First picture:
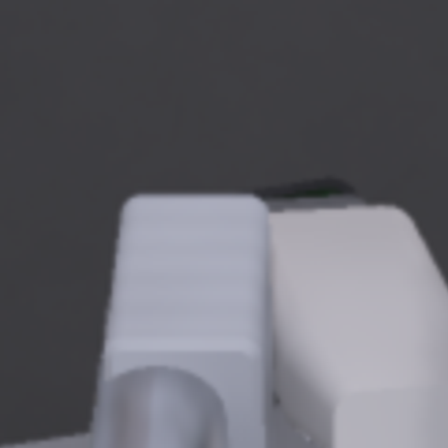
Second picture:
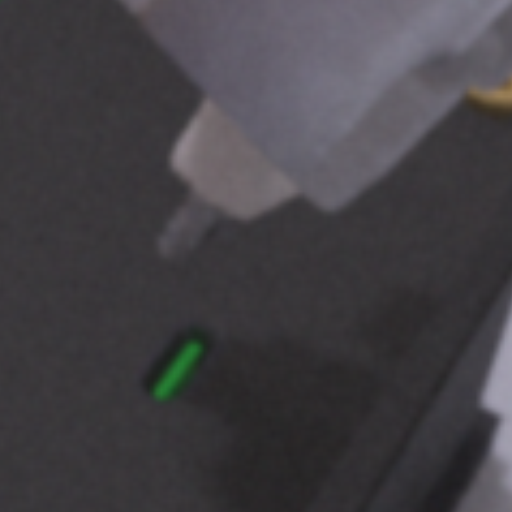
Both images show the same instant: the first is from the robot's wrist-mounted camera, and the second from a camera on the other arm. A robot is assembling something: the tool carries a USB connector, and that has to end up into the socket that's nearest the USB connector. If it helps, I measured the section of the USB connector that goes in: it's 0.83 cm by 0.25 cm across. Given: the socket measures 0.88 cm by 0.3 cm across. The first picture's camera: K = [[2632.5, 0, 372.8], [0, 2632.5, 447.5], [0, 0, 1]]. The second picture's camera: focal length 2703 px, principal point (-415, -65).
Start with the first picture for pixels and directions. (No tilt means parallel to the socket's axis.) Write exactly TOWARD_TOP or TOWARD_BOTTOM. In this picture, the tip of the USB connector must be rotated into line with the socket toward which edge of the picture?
TOWARD_BOTTOM
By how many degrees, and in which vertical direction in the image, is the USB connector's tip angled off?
11° up
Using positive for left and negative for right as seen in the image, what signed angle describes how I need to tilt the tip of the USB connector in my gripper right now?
-16°
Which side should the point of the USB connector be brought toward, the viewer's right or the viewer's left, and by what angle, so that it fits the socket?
The viewer's right, 16°
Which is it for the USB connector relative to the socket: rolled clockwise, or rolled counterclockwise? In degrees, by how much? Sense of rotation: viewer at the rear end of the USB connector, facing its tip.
Clockwise, 11°
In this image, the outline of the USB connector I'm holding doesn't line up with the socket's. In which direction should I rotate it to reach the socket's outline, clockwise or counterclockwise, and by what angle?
Counterclockwise, 11°.
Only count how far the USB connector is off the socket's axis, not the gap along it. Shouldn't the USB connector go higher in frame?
No
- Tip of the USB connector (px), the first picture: (305, 213)
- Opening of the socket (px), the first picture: (289, 215)
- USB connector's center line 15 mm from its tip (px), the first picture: (349, 311)
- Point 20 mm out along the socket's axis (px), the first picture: (256, 286)
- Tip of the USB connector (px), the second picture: (190, 245)
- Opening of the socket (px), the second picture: (178, 362)
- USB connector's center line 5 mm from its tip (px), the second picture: (223, 196)
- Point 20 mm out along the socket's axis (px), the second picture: (225, 162)
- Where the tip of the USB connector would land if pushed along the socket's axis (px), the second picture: (170, 333)
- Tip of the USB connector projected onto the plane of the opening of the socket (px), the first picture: (318, 184)
